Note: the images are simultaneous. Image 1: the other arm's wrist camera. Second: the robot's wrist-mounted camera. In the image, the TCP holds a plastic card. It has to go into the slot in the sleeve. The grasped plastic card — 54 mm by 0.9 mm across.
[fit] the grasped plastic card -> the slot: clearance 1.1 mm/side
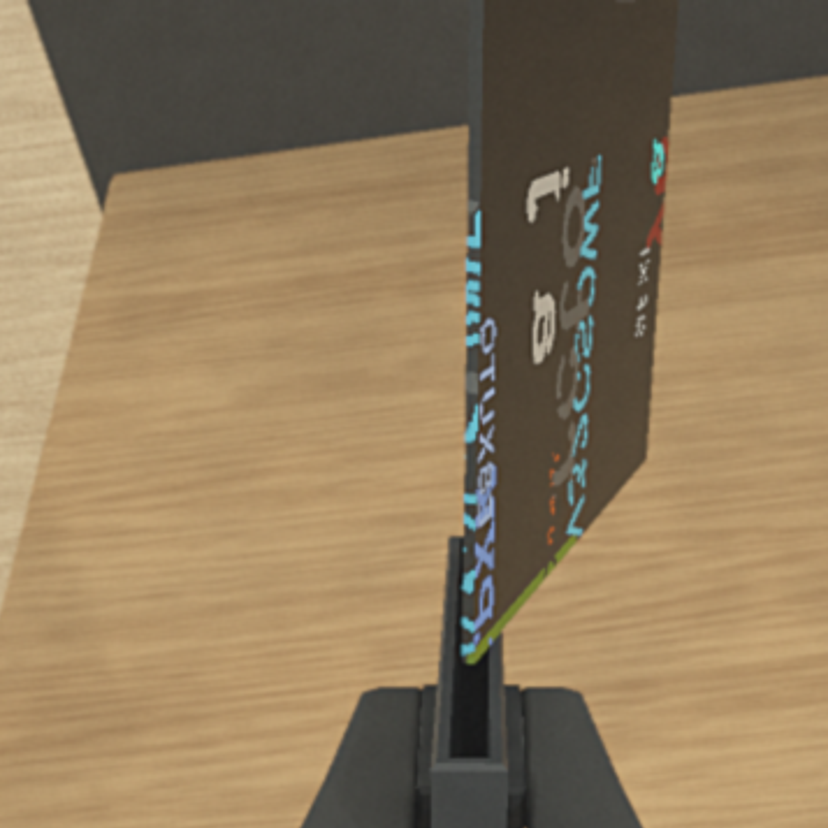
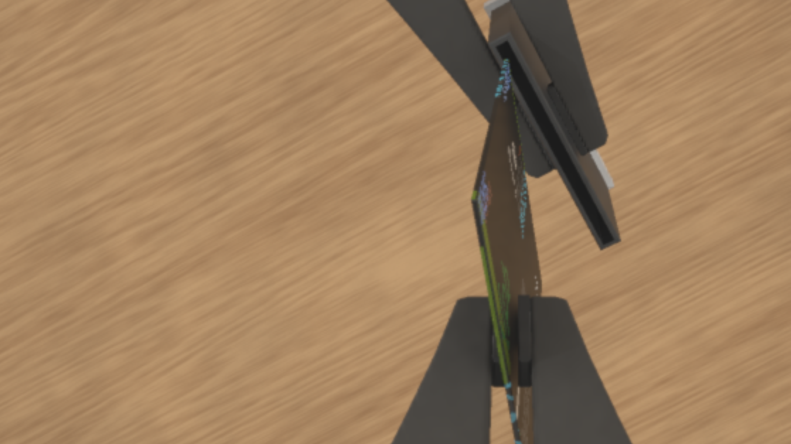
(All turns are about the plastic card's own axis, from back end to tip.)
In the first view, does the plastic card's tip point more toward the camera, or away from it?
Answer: away
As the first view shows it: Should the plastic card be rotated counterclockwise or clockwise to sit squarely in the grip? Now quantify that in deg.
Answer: clockwise, 9 degrees
